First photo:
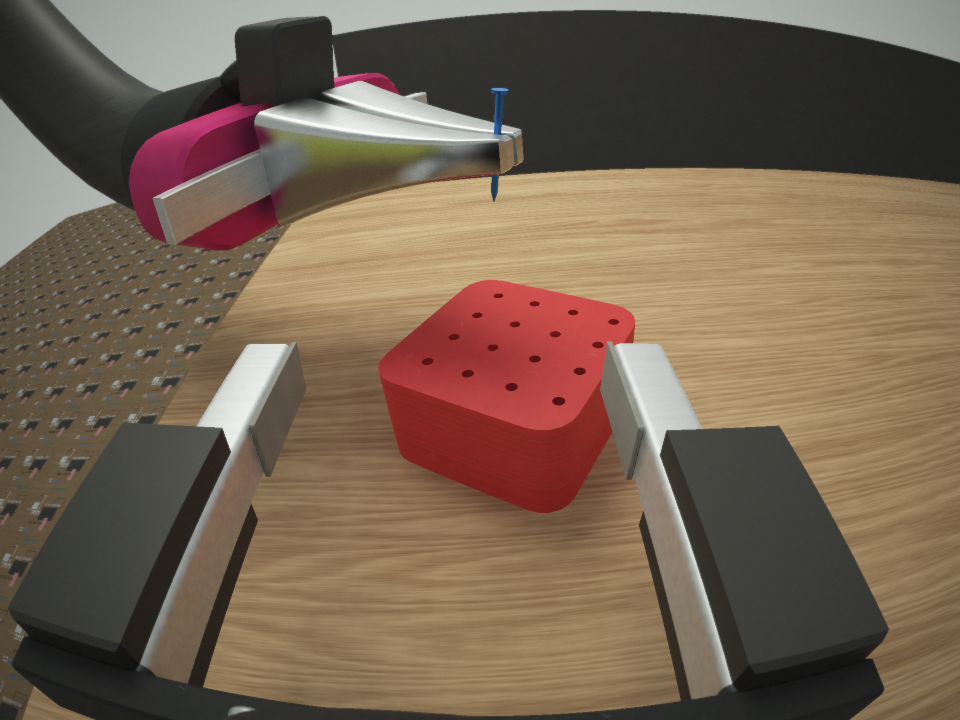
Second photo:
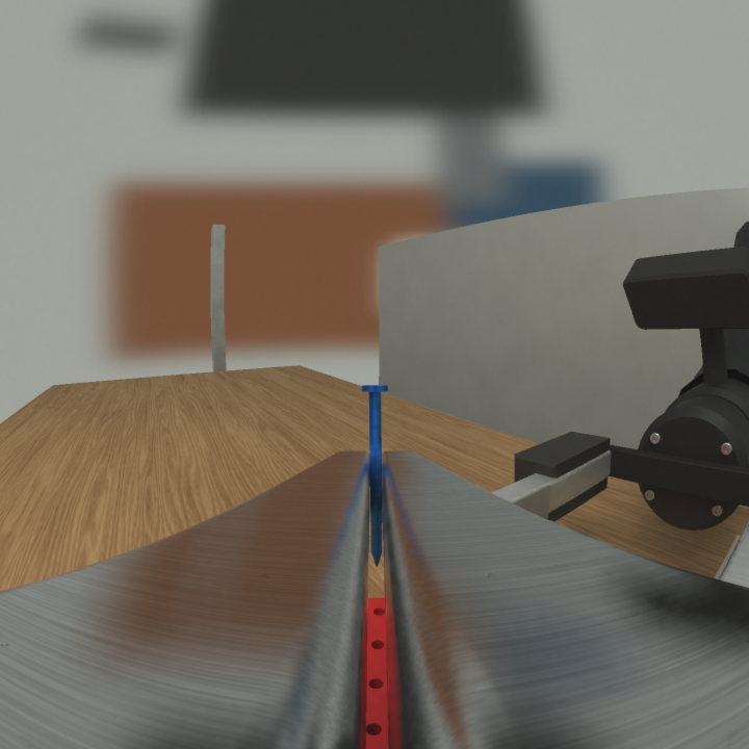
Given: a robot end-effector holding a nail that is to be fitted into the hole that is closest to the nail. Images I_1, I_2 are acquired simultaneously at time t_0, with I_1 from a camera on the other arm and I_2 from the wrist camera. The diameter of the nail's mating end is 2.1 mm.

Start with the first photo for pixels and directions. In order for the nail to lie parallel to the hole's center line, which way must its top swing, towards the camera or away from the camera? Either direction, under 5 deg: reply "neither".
neither
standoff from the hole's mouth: 42.7 mm
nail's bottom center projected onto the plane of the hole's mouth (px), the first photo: [503, 321]

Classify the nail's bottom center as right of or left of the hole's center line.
left
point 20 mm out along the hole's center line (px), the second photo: [376, 632]
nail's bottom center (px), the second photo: [376, 566]

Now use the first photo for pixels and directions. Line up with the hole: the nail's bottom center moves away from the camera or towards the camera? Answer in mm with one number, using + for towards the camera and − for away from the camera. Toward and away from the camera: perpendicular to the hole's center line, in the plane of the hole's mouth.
2.0
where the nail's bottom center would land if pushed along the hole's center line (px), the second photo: [376, 696]
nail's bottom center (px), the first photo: [493, 201]
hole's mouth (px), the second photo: [375, 683]
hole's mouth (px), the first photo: [515, 324]
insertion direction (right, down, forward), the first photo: [0.09, 0.81, 0.59]

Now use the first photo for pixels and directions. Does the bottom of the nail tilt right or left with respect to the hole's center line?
left

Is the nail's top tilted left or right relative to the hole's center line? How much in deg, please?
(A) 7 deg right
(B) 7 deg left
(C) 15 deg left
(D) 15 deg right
A
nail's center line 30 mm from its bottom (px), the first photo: [499, 104]
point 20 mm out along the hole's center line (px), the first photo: [511, 270]
